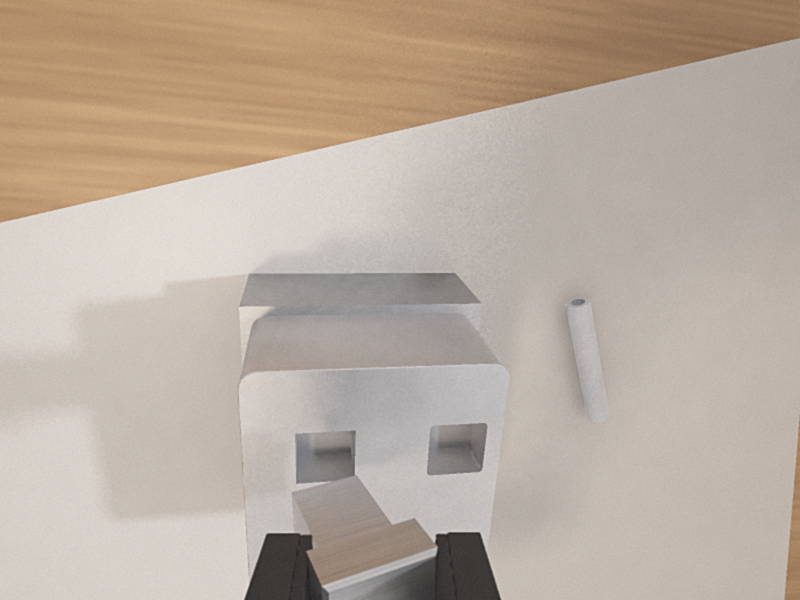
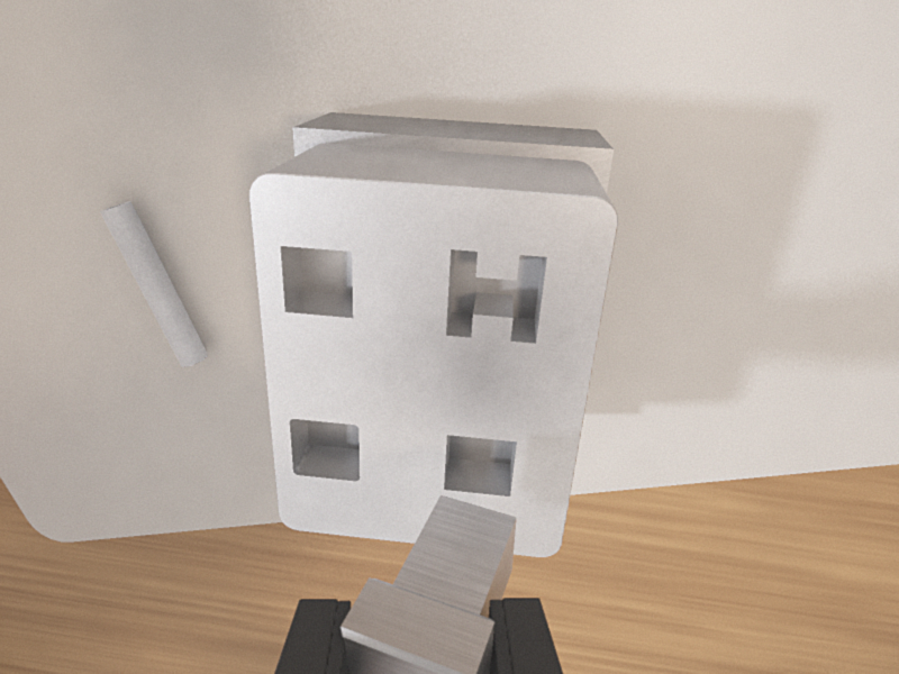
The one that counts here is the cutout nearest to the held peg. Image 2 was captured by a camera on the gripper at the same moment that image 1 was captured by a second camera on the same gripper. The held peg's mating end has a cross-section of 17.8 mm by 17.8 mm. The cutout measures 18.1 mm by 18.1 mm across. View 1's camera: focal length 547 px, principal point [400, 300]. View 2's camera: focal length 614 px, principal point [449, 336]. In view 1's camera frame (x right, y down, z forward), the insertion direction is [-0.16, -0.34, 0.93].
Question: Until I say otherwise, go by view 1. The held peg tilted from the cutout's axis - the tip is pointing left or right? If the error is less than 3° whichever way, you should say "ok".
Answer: Left

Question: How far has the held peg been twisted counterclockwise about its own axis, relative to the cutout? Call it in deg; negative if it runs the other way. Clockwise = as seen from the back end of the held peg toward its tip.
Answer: 1

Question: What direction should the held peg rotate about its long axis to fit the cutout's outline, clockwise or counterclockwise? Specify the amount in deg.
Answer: Clockwise, 1°

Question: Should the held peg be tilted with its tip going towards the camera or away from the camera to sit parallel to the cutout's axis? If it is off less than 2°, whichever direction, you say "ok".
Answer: Towards

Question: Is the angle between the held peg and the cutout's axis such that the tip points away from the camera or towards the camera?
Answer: Away
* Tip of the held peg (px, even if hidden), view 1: [325, 512]
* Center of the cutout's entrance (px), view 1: [325, 457]
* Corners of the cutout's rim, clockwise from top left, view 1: [295, 433], [355, 430], [354, 479], [296, 483]
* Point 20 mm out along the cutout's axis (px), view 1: [328, 502]
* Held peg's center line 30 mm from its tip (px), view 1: [367, 588]
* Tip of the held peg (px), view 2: [477, 531]
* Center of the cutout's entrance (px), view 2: [479, 466]
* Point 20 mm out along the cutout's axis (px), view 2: [474, 519]
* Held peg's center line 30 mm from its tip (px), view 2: [426, 648]
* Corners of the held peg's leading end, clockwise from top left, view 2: [443, 495], [514, 516], [510, 565], [444, 544]
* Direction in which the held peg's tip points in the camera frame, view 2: [0.36, -0.50, 0.79]
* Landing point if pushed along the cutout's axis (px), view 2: [482, 466]
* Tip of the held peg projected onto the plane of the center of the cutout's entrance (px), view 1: [322, 457]
